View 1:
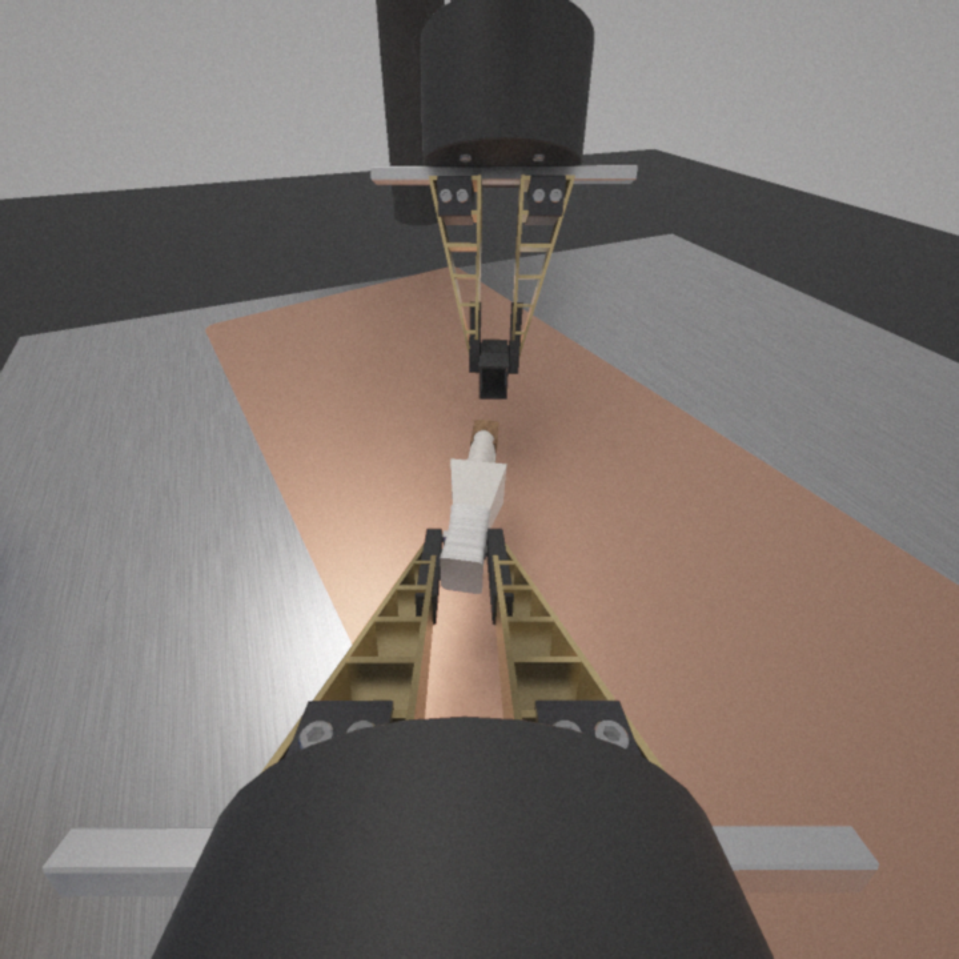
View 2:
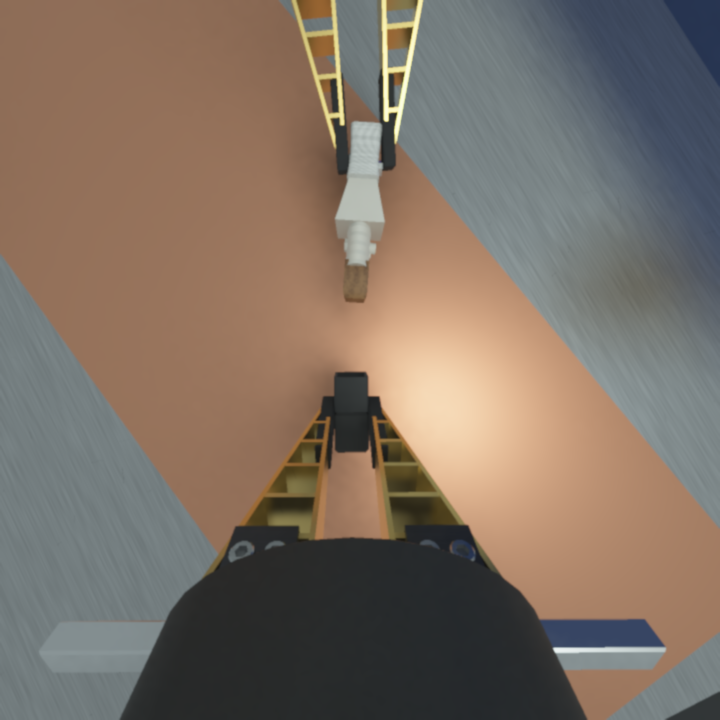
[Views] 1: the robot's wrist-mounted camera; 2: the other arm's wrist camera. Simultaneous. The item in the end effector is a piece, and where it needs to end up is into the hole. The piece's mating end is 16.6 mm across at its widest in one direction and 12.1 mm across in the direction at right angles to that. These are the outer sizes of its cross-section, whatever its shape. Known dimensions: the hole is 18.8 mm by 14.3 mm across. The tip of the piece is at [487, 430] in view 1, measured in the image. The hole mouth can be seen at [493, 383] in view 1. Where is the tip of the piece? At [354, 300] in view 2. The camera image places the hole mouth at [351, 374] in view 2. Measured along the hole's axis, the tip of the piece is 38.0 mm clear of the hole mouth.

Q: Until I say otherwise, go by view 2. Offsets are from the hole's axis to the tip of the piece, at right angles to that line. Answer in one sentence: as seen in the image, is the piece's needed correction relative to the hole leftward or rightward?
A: Its needed correction is leftward.

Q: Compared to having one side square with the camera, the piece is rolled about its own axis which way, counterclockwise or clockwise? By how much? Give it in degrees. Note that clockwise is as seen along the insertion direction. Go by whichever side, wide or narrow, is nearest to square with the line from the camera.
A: 0.6 degrees clockwise

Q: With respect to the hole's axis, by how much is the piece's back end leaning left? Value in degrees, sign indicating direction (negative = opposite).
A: -4.4

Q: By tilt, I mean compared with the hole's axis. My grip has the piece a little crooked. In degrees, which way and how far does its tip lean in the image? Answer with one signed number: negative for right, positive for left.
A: 4.4°

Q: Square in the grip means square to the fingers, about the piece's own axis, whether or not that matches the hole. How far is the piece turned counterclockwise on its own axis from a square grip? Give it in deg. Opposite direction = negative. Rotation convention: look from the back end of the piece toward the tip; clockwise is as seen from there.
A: 0.5

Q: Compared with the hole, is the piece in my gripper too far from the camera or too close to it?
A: It's too far from the camera.

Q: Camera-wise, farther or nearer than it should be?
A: Farther

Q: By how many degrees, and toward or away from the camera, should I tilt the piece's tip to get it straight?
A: 3.6 degrees, away from the camera.

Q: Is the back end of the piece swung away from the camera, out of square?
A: Yes
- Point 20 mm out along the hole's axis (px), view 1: [492, 402]
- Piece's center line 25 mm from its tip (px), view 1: [481, 464]
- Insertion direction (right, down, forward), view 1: [0.07, -0.66, 0.75]
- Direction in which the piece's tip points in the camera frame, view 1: [0.14, -0.70, 0.70]
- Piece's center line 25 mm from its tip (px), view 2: [357, 252]
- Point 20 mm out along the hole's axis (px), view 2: [350, 335]
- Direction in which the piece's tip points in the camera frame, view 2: [-0.07, 1.00, 0.01]
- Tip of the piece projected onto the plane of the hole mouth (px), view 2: [355, 372]
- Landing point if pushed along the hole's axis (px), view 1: [489, 392]
